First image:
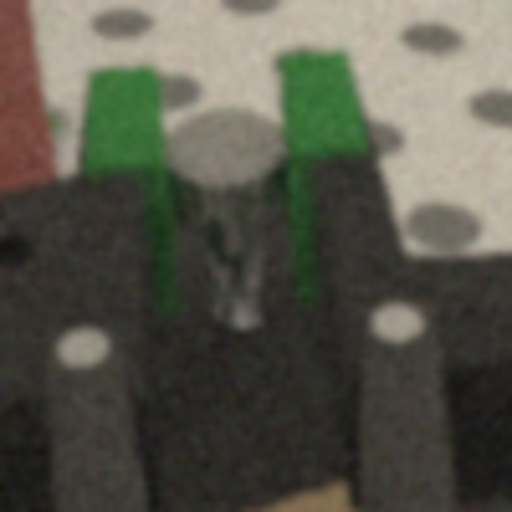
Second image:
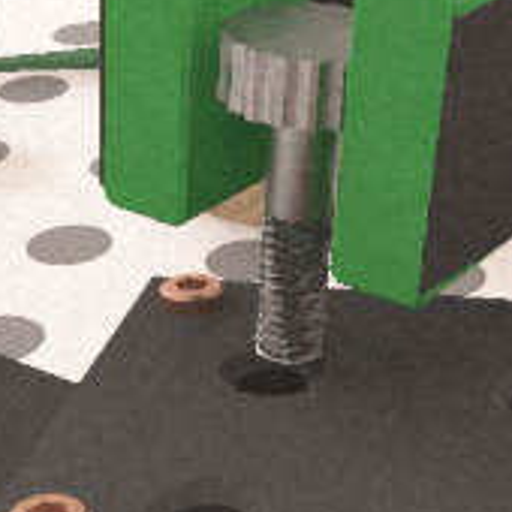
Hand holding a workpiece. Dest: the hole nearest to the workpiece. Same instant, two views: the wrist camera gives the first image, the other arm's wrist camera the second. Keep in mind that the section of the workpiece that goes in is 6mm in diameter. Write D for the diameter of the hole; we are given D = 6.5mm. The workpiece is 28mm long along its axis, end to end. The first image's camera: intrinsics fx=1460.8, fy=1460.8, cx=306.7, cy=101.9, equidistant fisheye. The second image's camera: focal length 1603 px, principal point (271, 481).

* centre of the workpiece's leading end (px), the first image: (238, 315)
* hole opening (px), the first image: (240, 311)
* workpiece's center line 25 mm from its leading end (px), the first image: (226, 165)
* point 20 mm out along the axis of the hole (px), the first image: (247, 195)
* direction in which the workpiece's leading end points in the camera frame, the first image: [0.03, 0.79, 0.61]
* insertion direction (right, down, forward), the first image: [-0.07, 0.80, 0.60]
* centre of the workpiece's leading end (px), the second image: (288, 350)
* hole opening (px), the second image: (273, 371)
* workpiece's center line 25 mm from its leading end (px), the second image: (309, 69)
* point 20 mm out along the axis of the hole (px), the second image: (267, 147)
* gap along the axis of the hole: 1.3 mm
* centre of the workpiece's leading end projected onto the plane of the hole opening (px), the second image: (288, 363)
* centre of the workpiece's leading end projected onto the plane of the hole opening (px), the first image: (238, 322)
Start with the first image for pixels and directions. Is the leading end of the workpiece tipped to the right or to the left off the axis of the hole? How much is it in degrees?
right, 6°
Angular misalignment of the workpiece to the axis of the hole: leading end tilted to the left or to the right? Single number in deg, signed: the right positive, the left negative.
6
